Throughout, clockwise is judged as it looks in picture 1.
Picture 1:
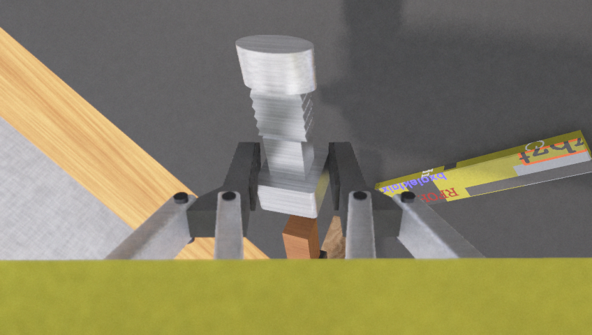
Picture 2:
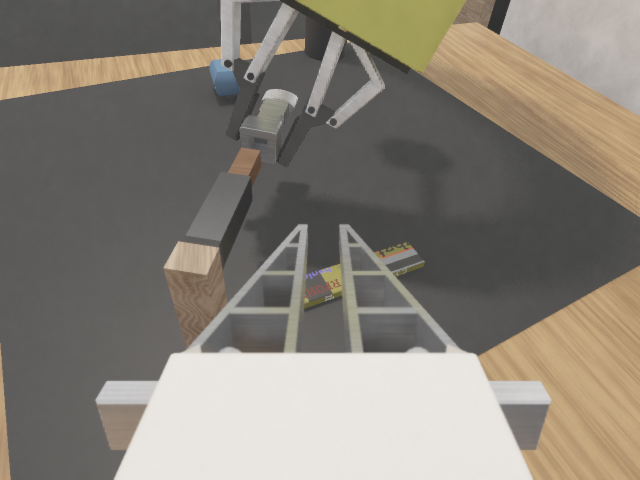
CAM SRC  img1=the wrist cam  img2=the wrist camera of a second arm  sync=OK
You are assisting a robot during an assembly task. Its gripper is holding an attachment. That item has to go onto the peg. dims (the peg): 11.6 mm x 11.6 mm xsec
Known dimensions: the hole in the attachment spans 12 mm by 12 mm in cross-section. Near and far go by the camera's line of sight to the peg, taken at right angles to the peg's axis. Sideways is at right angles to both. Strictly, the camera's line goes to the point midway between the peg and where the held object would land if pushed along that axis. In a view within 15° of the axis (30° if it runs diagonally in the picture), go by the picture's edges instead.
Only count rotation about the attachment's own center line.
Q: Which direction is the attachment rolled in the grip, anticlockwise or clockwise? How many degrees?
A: clockwise, 17°
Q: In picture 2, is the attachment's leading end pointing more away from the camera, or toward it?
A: toward
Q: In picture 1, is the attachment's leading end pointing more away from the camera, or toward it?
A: away
